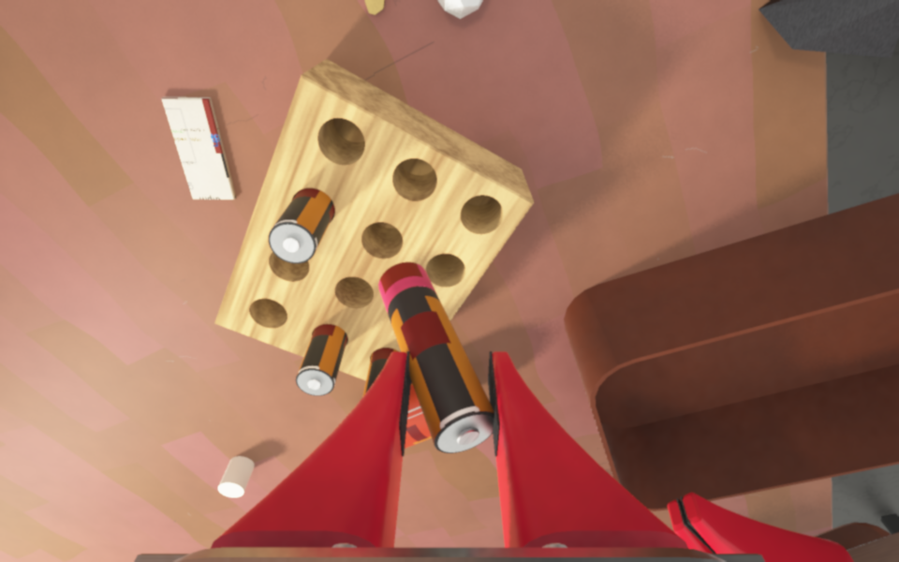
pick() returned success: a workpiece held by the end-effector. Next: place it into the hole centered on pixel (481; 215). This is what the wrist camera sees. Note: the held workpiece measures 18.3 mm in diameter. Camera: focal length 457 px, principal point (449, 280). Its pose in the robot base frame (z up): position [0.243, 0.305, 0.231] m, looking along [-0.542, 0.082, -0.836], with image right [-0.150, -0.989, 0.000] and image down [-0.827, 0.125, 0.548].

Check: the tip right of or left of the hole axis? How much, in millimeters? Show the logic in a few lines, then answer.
Tip at (402, 281), hole at (481, 215)
Gap along the axis ≈ 47.8 mm
Pushed straight in, it lands at (411, 223)
Its miss has a component of 69.8 px left
Scale that way ≈ 2.22 px/mm
Offset = 69.8 / 2.22 = 31.4 mm
Answer: Left, 31.4 mm

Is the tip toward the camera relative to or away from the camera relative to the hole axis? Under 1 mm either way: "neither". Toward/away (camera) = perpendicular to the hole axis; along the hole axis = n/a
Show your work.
Tip at (402, 281), hole at (481, 215)
Gap along the axis ≈ 47.8 mm
Pushed straight in, it lands at (411, 223)
Its miss has a component of 9.1 px away from the camera
Scale that way ≈ 2.02 px/mm
Offset = 9.1 / 2.02 = 4.5 mm
Answer: Away

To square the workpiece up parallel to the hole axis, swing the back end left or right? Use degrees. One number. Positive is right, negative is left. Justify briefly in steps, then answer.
Tip at (402, 281)
50 mm back along its center line: (448, 389)
If it were straight, that would be at (387, 381)
The difference has a component of 59.8 px right
At about 3.55 px/mm, that's 59.8 / 3.55 = 16.8 mm
Its back end leans asin(16.8 / 50) = 20° that way, so its tip points left
Answer: -20

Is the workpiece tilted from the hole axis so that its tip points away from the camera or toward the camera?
Toward

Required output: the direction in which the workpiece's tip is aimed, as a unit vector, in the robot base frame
[0.18, 0.31, -0.93]

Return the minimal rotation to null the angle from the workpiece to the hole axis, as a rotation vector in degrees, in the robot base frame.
[-18, 11, 0]
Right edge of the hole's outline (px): (503, 215)
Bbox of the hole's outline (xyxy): [460, 195, 503, 234]
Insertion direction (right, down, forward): [0.00, -0.55, 0.84]
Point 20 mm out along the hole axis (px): (484, 235)
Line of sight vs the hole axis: 25°
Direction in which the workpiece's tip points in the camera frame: [-0.33, -0.62, 0.71]
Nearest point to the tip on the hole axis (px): (489, 271)
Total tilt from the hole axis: 21°
